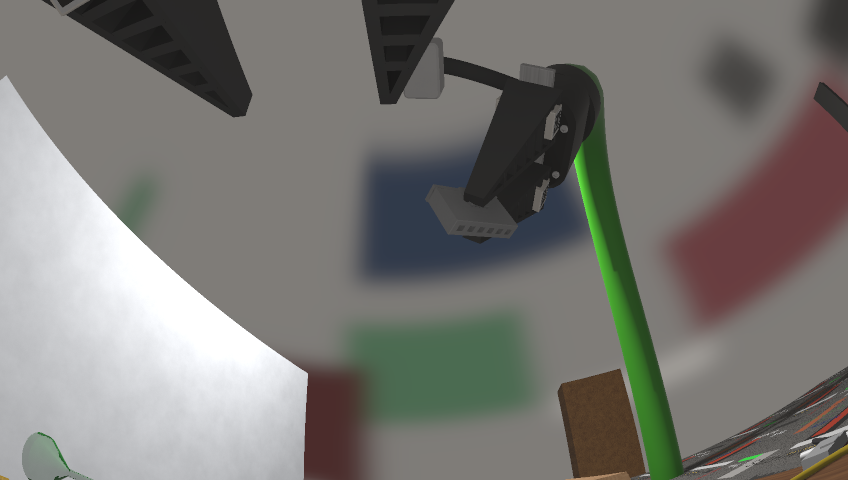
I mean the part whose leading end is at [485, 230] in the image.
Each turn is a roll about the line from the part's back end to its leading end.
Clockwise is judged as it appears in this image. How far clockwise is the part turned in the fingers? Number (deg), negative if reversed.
27.6
